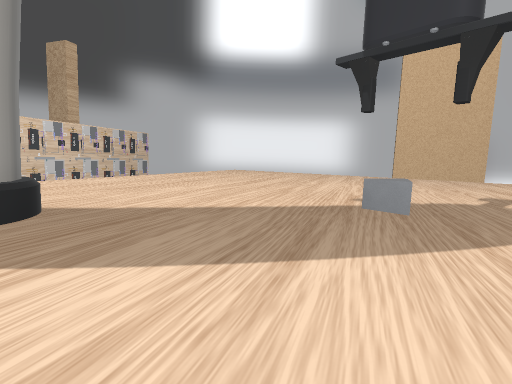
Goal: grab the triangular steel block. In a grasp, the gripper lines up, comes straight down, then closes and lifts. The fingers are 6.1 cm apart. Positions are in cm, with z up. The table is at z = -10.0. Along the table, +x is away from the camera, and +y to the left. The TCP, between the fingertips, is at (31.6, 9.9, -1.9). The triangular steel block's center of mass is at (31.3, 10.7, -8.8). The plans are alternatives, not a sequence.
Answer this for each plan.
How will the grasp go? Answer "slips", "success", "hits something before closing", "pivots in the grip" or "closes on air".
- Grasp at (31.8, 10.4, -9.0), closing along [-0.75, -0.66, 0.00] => success
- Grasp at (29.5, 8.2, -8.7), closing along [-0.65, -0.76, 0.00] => hits something before closing
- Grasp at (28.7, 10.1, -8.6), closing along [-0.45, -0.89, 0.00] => slips
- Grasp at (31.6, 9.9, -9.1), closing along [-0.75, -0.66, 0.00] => success
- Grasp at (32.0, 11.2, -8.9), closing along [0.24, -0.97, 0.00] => success
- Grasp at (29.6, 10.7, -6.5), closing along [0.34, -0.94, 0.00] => closes on air
